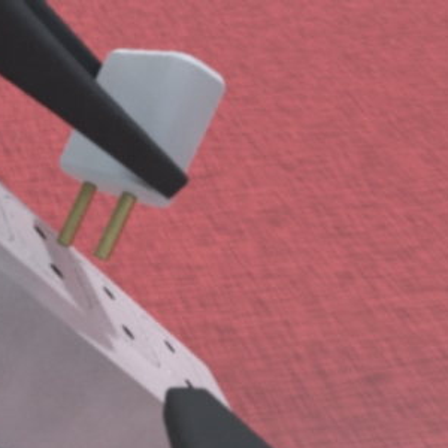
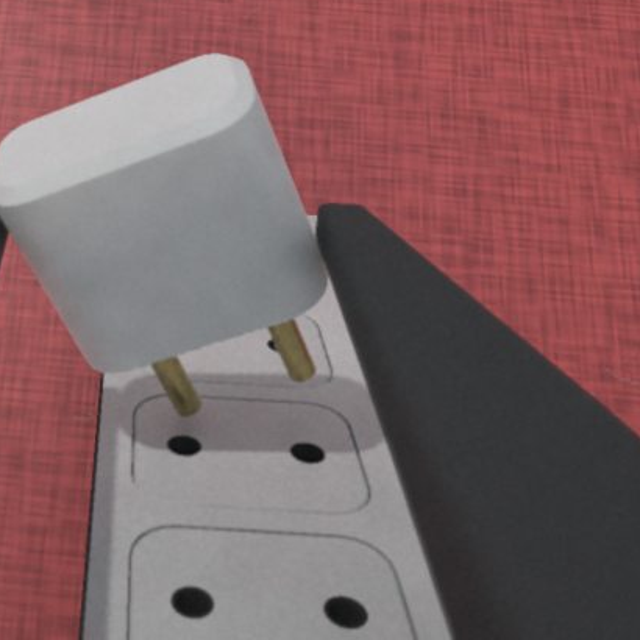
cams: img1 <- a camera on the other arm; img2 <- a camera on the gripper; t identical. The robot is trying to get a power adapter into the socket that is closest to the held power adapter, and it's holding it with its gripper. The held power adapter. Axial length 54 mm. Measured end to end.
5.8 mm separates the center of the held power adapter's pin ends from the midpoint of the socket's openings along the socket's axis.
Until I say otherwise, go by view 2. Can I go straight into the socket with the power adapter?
Not yet. Tilt the power adapter's rear end 22.6 degrees right and 17.3 degrees away from the camera, pivoting on its tip. Shift the power adapter 0.9 mm right and 7.1 mm toward the camera. Then guide it straight in.

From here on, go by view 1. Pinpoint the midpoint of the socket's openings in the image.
(47, 251)

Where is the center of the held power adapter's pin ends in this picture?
(80, 252)

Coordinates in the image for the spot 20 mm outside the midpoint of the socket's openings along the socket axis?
(104, 202)

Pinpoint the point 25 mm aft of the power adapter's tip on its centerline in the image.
(120, 167)

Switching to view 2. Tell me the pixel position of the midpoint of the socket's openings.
(245, 449)

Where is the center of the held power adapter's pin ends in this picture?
(245, 391)

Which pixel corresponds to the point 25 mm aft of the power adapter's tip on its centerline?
(190, 278)

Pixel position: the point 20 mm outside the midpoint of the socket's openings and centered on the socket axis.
(257, 335)

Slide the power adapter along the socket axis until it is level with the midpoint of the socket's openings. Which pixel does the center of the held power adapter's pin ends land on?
(242, 422)

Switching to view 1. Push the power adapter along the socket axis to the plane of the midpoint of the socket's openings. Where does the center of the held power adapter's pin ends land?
(64, 265)

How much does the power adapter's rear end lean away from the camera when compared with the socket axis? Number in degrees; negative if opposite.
13.9
